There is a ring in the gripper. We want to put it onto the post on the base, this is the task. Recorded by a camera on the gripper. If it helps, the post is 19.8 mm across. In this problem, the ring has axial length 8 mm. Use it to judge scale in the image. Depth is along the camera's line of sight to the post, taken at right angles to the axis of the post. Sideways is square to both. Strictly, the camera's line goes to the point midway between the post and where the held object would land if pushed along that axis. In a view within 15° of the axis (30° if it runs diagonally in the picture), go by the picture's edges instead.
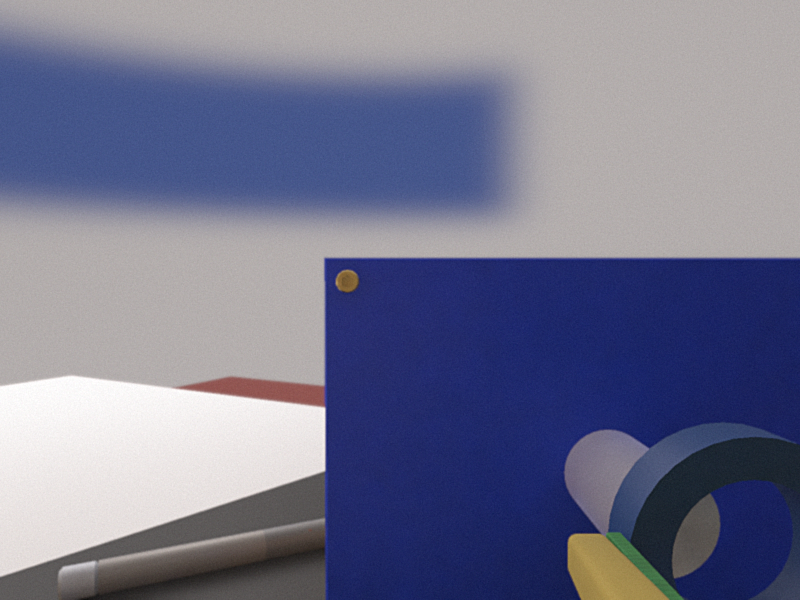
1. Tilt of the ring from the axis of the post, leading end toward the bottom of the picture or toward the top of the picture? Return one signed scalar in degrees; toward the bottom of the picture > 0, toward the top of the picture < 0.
0.0
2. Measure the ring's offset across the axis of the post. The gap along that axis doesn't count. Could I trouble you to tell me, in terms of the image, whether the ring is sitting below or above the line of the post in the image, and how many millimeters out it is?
Above, 4.7 mm
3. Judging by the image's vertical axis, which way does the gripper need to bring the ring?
Down
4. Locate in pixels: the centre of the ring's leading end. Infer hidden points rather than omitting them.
(719, 534)
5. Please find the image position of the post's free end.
(665, 525)
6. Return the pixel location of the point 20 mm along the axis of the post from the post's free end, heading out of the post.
(730, 584)
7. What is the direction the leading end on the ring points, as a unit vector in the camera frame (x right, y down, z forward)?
[0.00, -0.03, 1.00]
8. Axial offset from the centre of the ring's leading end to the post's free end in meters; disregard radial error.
0.0165 m
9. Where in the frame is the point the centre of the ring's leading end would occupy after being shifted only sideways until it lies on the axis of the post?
(716, 571)
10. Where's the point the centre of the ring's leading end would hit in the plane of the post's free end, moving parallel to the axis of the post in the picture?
(667, 493)
